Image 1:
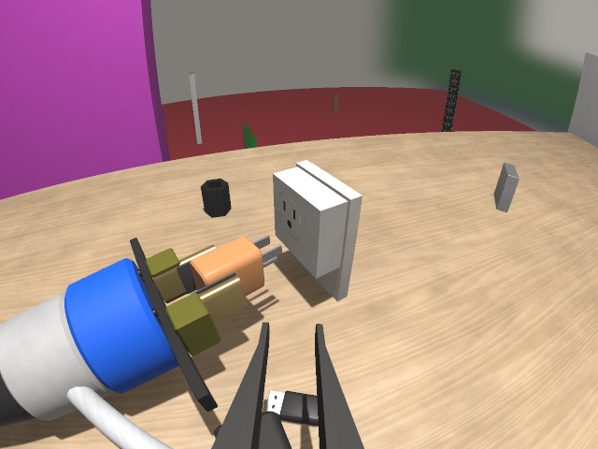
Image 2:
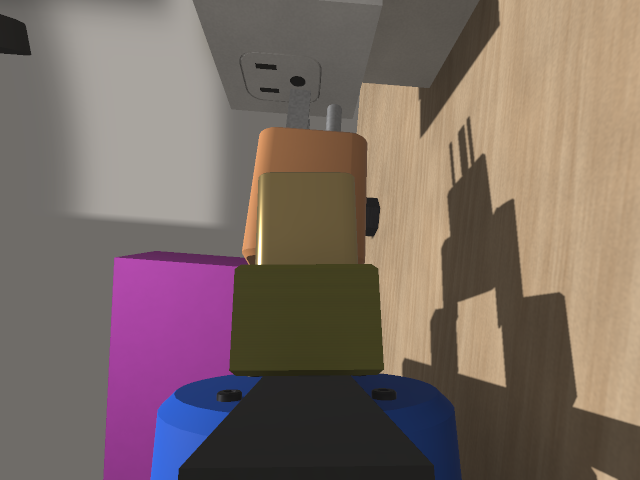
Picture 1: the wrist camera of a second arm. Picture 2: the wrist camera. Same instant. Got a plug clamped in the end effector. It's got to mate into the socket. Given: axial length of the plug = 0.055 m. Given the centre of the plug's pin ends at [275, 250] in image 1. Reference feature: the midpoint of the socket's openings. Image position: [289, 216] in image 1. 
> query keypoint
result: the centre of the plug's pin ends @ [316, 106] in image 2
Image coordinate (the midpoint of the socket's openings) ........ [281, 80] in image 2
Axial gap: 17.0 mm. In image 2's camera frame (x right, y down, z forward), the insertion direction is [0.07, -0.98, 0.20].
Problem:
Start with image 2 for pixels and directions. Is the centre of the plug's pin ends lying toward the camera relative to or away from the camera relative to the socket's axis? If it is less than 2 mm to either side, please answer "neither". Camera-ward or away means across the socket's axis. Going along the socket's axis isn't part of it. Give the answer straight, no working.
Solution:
toward
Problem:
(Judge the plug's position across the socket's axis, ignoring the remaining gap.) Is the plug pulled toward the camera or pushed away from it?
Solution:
pulled
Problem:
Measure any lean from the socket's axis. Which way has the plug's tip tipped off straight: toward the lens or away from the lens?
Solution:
Away from the lens, by 7.8°.
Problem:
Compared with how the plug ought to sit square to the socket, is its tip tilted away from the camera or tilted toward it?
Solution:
Away from the camera
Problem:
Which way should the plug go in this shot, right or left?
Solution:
It should go left.
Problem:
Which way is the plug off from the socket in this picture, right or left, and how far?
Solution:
Right, 12.8 mm
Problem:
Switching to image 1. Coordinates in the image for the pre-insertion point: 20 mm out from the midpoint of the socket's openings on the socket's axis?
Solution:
[262, 226]
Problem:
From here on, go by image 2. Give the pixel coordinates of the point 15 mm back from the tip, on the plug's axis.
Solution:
[313, 145]
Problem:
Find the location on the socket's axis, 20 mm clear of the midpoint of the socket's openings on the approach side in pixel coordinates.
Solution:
[276, 129]
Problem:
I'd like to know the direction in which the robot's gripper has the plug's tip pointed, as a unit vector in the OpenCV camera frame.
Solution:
[0.07, -0.94, 0.33]
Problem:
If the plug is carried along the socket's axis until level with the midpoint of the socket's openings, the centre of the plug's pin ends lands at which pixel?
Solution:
[320, 61]
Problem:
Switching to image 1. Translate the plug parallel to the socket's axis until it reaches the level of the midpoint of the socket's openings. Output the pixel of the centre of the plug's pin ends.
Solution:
[298, 241]
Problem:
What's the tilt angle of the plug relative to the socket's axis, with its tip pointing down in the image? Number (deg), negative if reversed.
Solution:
-5.0
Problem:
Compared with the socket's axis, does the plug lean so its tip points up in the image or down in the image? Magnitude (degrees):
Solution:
5.0° up
